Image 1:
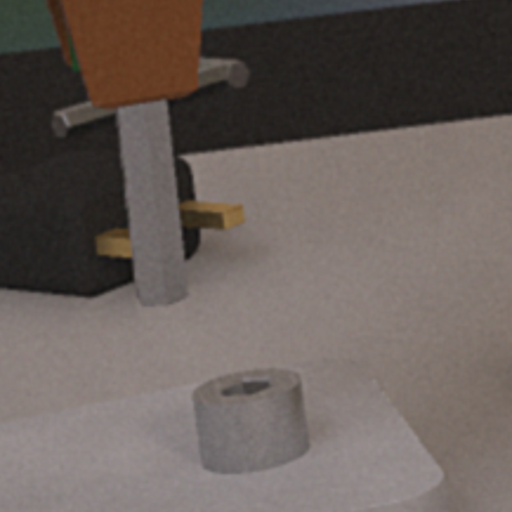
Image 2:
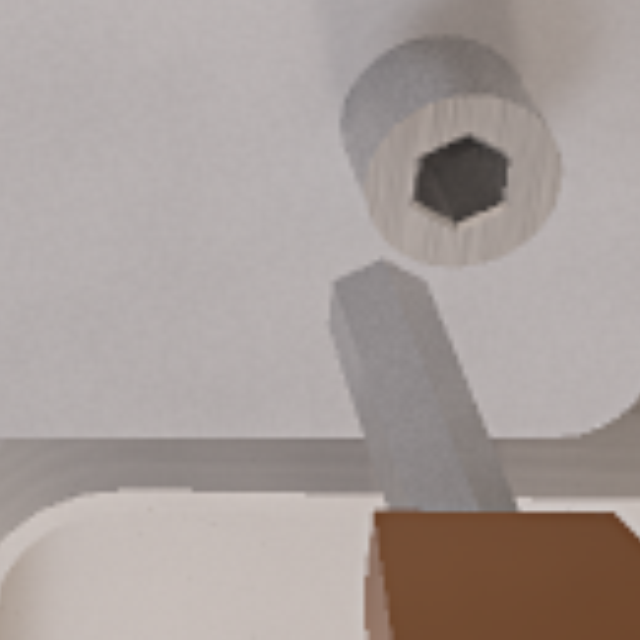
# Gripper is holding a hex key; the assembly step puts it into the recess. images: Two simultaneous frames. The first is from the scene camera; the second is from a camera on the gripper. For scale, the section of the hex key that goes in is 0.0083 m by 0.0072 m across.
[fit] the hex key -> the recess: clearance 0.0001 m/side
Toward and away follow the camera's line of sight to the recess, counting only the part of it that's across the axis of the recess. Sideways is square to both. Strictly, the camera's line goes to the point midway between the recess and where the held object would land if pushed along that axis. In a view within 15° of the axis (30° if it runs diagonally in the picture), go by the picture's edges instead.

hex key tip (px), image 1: (163, 299)
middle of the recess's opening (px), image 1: (246, 386)
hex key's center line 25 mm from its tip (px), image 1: (144, 139)
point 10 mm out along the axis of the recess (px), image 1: (238, 323)
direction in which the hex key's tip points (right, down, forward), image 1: [0.07, 0.98, 0.17]
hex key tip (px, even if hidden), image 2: (375, 299)
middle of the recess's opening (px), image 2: (463, 182)
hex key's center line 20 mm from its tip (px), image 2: (438, 472)
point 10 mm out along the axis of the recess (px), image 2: (494, 246)
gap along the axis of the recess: 16.2 mm
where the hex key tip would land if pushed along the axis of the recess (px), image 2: (335, 191)
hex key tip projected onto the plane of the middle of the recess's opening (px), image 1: (177, 402)
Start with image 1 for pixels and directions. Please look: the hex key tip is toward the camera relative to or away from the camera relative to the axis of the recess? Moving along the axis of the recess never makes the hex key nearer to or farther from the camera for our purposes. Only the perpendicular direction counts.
toward
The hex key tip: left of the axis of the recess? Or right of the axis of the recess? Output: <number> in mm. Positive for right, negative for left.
-10.5
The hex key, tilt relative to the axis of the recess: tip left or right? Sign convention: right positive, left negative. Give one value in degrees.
-1
